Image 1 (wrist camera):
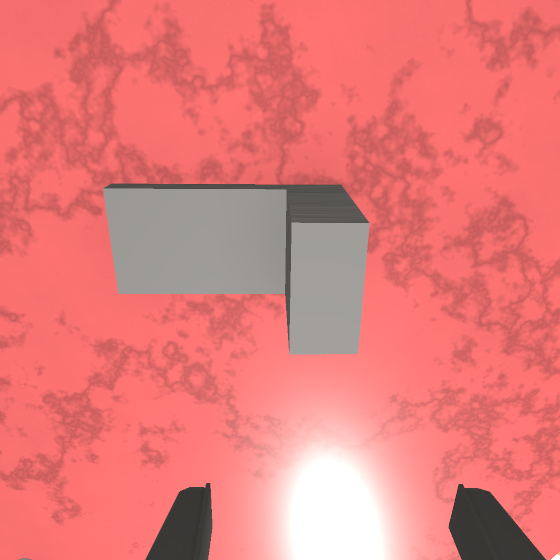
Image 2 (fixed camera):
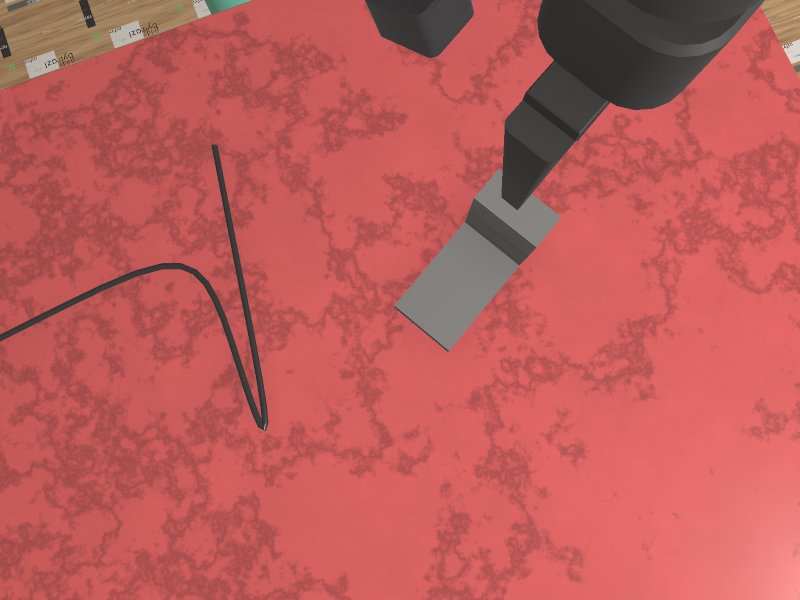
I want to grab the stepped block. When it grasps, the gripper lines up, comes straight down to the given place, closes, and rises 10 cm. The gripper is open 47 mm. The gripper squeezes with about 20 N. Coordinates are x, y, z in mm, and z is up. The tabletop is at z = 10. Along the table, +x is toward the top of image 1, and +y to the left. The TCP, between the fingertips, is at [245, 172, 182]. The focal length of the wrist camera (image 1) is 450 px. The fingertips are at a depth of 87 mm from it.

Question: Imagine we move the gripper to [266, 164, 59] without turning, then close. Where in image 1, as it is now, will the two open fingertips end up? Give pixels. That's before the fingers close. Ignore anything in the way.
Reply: [264, 224] and [373, 226]

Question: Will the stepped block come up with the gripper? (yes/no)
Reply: yes

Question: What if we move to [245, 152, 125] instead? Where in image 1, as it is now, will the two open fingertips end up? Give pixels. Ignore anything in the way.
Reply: [298, 346] and [447, 348]
